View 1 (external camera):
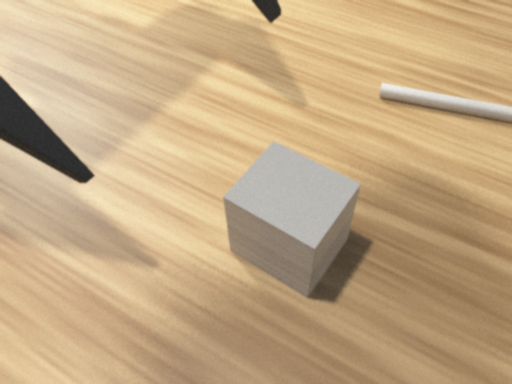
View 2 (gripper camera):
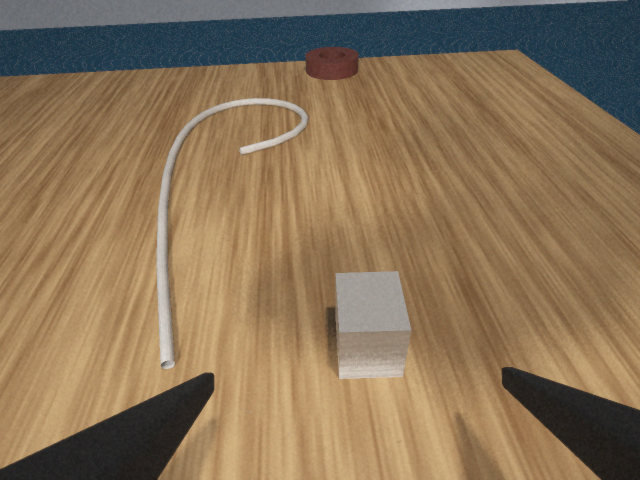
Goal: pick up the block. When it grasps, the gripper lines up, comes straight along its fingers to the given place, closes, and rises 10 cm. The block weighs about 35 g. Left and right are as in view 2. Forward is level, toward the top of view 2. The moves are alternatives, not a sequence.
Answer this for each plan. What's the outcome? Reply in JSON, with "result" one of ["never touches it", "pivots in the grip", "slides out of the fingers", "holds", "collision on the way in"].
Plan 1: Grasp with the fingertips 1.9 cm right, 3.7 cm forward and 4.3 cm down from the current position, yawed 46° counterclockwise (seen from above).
{"result": "slides out of the fingers"}
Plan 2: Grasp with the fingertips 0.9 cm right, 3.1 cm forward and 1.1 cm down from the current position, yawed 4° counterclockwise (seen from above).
{"result": "never touches it"}
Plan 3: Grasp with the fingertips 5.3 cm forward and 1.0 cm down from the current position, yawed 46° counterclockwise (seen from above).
{"result": "never touches it"}
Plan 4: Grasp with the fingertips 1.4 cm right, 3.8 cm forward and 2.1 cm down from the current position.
{"result": "holds"}
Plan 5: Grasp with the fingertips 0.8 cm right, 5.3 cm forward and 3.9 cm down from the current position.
{"result": "holds"}
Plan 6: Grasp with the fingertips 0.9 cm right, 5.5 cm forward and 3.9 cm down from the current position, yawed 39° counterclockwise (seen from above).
{"result": "holds"}
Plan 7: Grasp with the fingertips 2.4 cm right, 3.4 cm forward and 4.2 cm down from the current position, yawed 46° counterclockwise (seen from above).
{"result": "slides out of the fingers"}
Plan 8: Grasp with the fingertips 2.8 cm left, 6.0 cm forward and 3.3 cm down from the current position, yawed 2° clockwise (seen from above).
{"result": "collision on the way in"}
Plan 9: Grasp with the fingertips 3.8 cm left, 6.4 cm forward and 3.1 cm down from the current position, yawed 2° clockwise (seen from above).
{"result": "collision on the way in"}
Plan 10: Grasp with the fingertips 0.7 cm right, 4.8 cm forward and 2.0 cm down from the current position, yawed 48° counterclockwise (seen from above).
{"result": "holds"}
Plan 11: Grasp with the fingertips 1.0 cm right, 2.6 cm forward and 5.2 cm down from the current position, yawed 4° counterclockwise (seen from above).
{"result": "collision on the way in"}
